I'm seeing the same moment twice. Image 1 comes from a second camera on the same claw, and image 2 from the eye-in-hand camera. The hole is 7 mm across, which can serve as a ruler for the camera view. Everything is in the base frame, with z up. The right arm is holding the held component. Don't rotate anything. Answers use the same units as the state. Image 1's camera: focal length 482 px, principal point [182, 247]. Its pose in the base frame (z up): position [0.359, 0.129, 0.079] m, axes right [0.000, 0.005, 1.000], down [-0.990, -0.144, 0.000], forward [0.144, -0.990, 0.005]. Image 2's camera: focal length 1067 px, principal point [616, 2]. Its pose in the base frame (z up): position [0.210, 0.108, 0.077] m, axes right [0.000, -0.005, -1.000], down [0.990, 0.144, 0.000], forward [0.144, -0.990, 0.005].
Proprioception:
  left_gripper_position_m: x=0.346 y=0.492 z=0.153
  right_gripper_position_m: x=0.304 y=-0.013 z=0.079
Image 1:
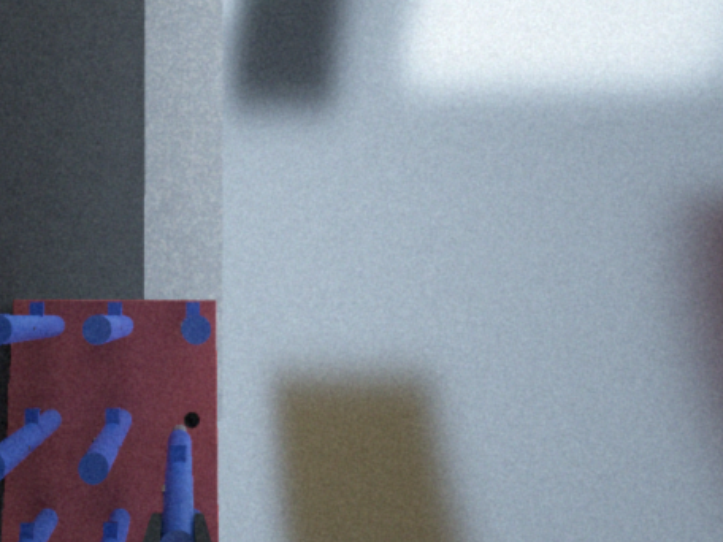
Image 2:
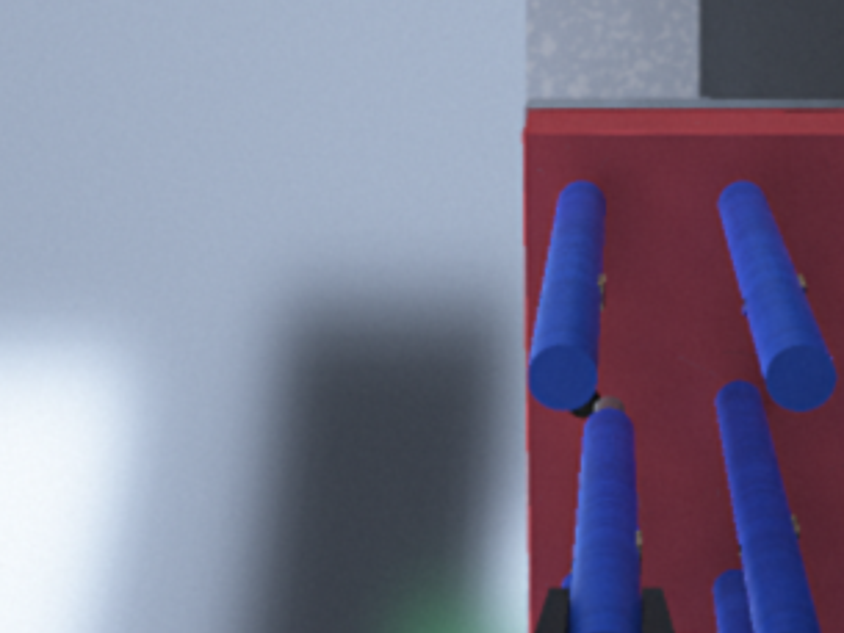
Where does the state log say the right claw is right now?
x=0.304 y=-0.013 z=0.079
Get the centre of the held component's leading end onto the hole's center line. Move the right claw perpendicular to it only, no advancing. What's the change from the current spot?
x=0.003 y=0.000 z=0.005
